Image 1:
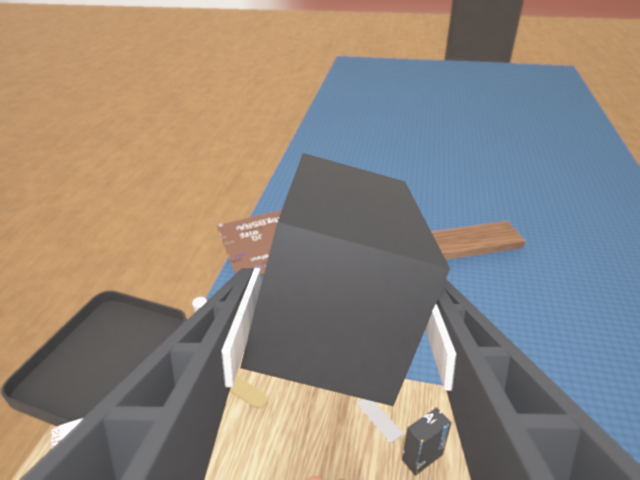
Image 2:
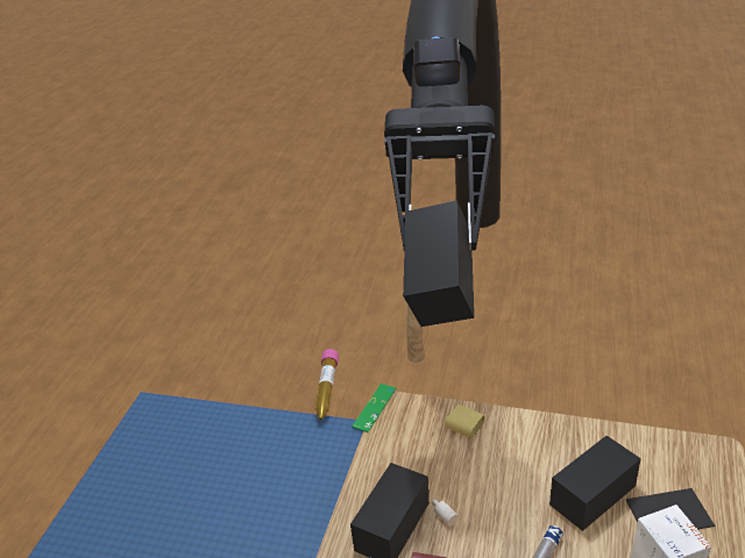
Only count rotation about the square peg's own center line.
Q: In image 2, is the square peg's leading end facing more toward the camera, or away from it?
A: toward
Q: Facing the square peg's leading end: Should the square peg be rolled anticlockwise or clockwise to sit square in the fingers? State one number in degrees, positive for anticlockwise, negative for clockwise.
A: -16
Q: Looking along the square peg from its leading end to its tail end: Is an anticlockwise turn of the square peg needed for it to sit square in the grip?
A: no
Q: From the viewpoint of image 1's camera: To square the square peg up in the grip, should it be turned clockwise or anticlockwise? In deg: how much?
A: anticlockwise, 16°
